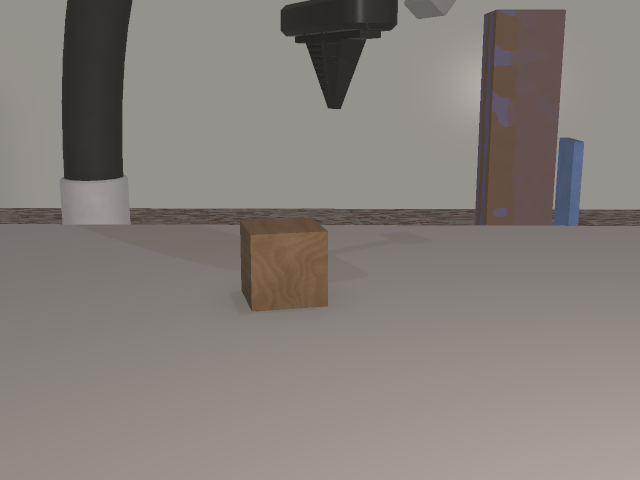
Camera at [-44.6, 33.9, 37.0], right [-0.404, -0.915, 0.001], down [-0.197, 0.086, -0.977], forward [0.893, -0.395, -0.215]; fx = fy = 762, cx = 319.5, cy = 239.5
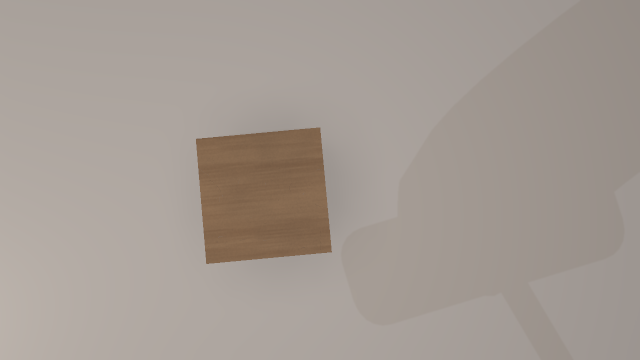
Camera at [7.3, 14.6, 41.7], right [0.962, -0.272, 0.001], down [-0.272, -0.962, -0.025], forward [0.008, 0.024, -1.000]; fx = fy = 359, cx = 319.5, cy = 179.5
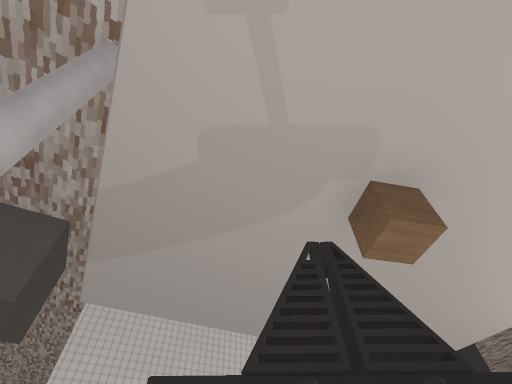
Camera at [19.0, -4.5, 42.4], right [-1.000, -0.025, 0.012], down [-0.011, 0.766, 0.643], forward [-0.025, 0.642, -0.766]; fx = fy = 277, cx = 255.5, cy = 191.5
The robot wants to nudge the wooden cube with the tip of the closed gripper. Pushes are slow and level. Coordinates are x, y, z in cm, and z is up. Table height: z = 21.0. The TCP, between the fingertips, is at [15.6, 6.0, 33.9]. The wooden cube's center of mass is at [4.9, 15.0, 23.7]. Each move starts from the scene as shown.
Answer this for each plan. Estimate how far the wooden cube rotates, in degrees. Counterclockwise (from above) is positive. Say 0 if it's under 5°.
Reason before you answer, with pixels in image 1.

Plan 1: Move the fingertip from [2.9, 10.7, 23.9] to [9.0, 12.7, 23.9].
Center of mass: [282, 262]
Path: [348, 259] to [291, 244]
Looking along the push, its line passes 3.4 cm right of the center of mass.
Pushing on the right turns it counterclockwise.
Answer: 22

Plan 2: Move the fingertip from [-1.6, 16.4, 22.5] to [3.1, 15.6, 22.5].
Center of mass: [282, 262]
Path: [298, 305] to [284, 285]
Looking along the push, its line passes 0.3 cm left of the center of mass.
That leaves almost no lever to turn it.
Answer: 0
